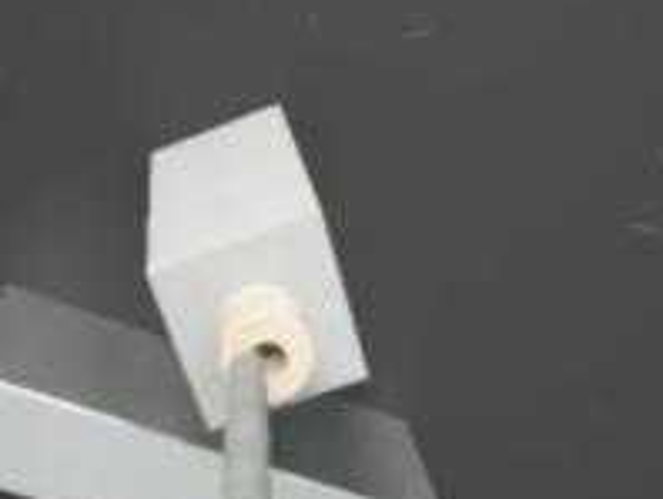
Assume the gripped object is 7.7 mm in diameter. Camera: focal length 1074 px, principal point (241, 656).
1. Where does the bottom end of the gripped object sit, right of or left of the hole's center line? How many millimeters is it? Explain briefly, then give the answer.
Tip at (247, 368), hole at (267, 360)
Gap along the axis ≈ 1.7 mm
Pushed straight in, it lands at (246, 365)
Its miss has a component of 21.5 px left
Scale that way ≈ 4.93 px/mm
Offset = 21.5 / 4.93 = 4.4 mm
=> left, 4.4 mm
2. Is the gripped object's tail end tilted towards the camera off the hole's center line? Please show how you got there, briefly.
If it were straight, the gripped object would be seen about 23° from end-on
It's seen about 18° from end-on
Its tail end leans 23 - 18 = 5° towards the camera, so its tip points away from the camera
=> yes
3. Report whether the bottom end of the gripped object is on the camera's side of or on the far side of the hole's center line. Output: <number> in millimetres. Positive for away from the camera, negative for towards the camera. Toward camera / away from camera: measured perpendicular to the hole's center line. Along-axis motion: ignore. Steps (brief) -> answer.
Tip at (247, 368), hole at (267, 360)
Gap along the axis ≈ 1.7 mm
Pushed straight in, it lands at (246, 365)
Its miss has a component of 0.9 px away from the camera
Scale that way ≈ 4.69 px/mm
Offset = 0.9 / 4.69 = 0.2 mm
=> 0.2
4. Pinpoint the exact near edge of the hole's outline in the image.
(264, 341)
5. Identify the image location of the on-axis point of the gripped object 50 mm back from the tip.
(246, 467)
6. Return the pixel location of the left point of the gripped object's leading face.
(228, 372)
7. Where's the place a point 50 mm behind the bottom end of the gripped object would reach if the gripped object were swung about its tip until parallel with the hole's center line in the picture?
(265, 490)
